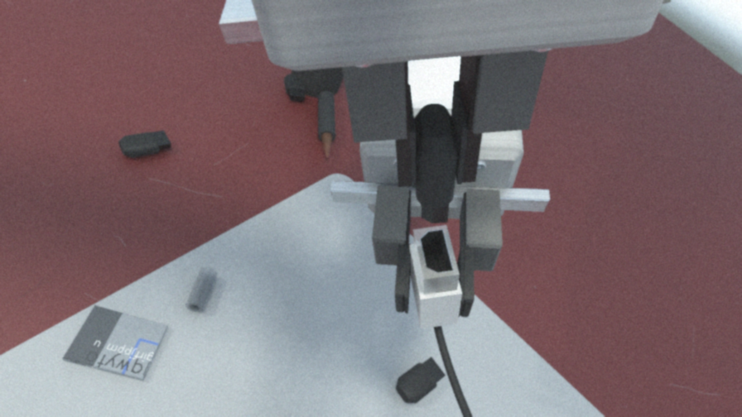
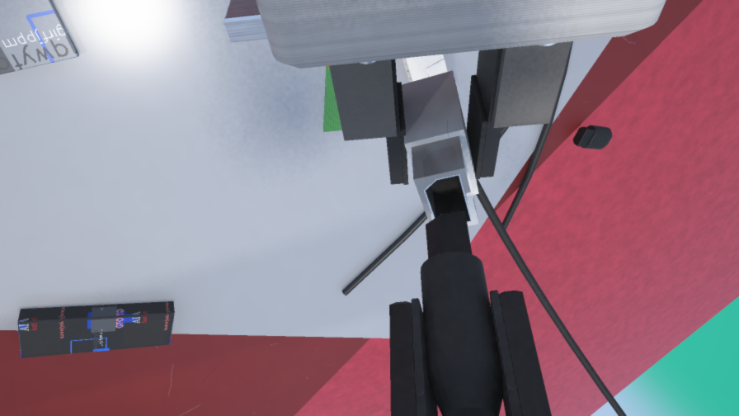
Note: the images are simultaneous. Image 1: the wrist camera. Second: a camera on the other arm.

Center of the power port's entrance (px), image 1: (435, 251)
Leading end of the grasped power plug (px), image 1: (432, 203)
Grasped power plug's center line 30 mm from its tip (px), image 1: (434, 142)
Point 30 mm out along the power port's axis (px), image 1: (437, 201)
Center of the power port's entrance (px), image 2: (447, 202)
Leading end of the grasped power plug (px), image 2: (448, 238)
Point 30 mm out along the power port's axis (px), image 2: (460, 303)
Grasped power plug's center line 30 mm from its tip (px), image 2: (464, 370)
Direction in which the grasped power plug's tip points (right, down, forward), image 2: [0.03, -0.74, 0.67]
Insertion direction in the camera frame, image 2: [0.03, -0.74, 0.67]
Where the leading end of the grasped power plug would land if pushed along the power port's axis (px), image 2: (441, 180)
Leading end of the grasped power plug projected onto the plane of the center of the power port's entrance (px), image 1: (431, 232)
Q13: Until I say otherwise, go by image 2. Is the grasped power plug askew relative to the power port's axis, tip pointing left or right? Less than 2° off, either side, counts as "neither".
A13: neither
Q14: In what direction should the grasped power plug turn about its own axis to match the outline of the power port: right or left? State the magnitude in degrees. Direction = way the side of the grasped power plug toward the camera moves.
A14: Left, 6°
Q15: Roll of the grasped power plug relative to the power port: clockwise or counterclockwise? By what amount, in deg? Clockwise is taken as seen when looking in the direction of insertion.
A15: Clockwise, 6°
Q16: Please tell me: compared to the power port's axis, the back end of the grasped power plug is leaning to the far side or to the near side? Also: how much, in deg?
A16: 0°
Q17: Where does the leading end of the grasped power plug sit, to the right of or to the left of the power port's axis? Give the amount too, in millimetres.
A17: Left, 1 mm
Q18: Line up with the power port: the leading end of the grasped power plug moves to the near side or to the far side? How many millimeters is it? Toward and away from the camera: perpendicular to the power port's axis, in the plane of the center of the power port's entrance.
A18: Far side, 8 mm
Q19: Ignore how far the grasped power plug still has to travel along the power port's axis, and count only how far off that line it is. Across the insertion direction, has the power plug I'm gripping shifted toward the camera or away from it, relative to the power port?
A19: It has shifted toward the camera.
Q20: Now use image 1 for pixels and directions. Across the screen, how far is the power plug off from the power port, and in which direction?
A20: 2 mm to the left
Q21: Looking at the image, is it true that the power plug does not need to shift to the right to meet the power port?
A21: No
